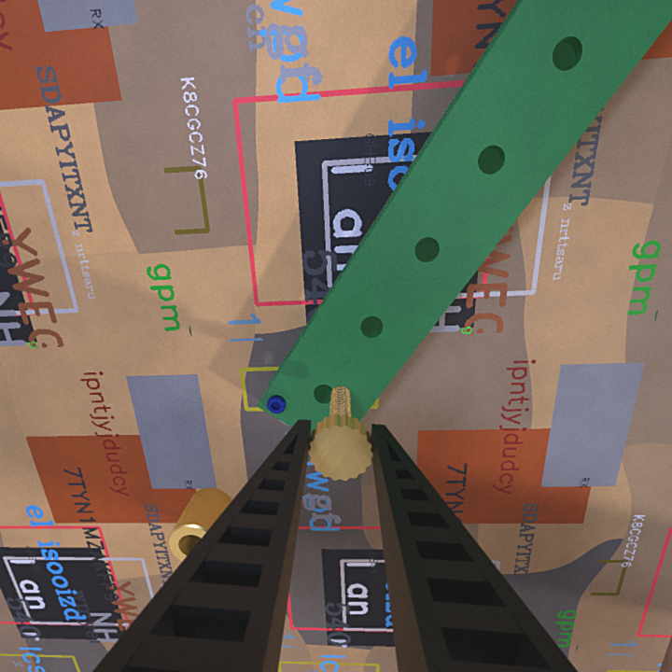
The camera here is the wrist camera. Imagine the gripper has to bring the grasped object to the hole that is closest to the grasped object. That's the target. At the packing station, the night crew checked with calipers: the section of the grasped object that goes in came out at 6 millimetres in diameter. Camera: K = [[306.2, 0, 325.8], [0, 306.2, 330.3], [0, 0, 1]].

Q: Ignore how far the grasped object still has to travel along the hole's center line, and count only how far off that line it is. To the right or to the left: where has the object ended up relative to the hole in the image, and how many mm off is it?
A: To the right, 5.5 mm

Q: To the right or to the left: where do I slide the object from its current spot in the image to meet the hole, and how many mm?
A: To the left, 5.5 mm

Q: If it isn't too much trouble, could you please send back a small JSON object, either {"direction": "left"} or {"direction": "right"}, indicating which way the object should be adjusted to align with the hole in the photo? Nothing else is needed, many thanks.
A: {"direction": "left"}

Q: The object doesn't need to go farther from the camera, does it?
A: Yes, it does.
